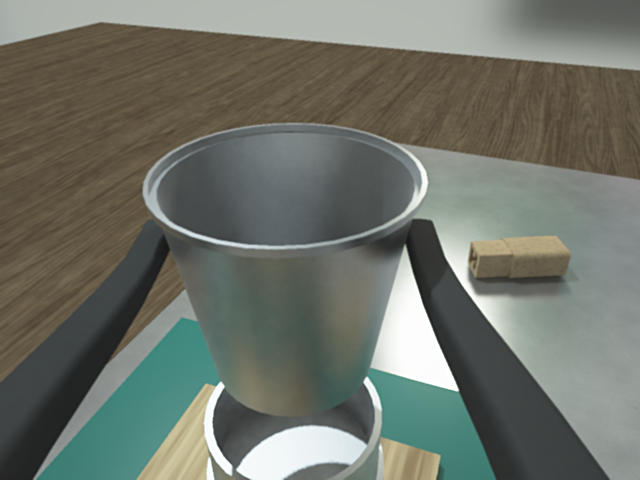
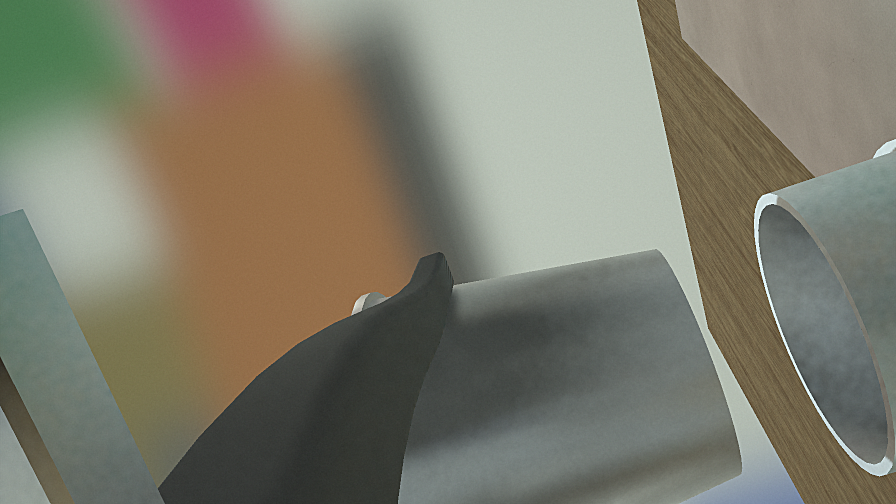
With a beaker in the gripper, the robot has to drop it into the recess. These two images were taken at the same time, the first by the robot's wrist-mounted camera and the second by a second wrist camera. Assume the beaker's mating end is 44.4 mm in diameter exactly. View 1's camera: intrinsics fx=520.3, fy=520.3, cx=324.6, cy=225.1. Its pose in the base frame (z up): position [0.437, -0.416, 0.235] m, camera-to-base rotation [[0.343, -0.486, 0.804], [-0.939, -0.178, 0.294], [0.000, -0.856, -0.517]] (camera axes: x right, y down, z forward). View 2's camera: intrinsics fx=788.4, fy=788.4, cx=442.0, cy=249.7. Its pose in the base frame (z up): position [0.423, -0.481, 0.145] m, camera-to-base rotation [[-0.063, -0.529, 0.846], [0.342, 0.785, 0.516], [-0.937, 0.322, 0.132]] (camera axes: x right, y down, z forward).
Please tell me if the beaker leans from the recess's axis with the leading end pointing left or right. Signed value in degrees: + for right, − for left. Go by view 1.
0.0
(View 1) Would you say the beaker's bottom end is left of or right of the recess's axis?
Right
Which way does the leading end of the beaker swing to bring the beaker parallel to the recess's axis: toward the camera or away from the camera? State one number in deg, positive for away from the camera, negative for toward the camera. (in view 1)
-0.2
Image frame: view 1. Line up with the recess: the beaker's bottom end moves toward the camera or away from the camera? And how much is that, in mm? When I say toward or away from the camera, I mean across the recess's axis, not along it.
Toward, 2.3 mm
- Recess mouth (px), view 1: (293, 410)
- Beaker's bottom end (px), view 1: (294, 352)
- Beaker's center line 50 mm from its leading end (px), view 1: (288, 199)
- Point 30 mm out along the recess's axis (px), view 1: (290, 337)
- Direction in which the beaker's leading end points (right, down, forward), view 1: [0.00, 0.85, 0.52]
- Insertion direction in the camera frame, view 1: [0.00, 0.86, 0.52]
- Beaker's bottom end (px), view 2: (694, 358)
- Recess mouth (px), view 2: (815, 330)
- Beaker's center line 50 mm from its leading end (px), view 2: (447, 435)
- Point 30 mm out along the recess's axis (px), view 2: (656, 379)
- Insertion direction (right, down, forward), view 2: [0.94, -0.32, -0.13]
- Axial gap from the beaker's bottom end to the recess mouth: 22.0 mm
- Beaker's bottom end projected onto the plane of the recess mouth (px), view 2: (809, 323)
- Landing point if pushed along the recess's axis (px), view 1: (296, 404)
